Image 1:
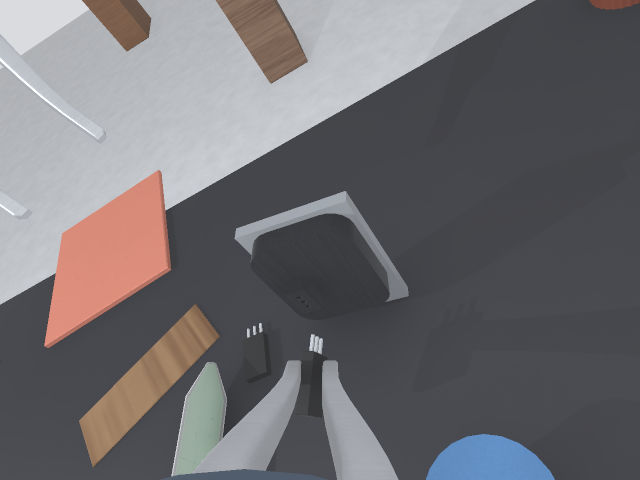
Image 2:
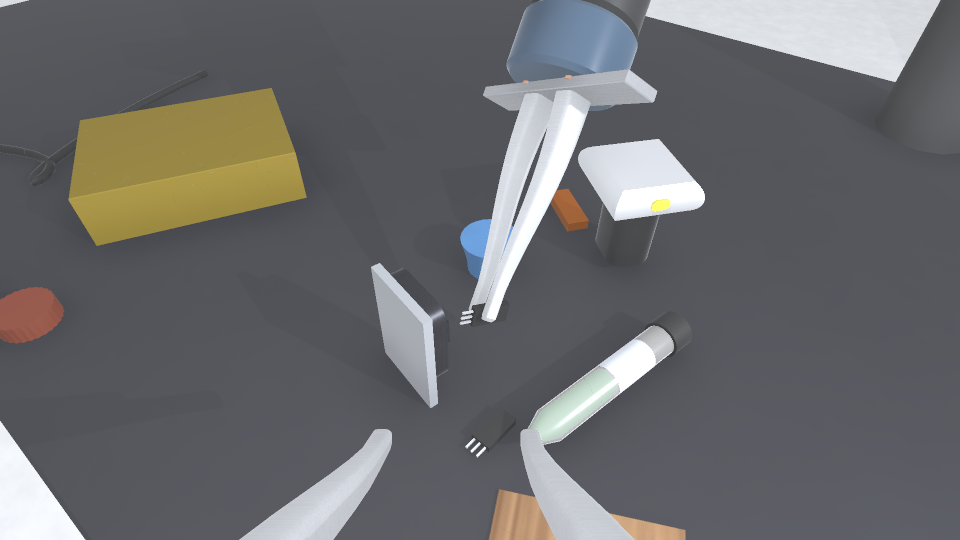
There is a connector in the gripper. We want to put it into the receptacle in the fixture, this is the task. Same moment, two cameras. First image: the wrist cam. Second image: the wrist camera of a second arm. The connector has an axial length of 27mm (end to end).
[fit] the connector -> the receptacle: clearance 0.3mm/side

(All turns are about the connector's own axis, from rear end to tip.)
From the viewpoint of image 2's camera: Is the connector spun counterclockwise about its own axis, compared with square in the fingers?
no
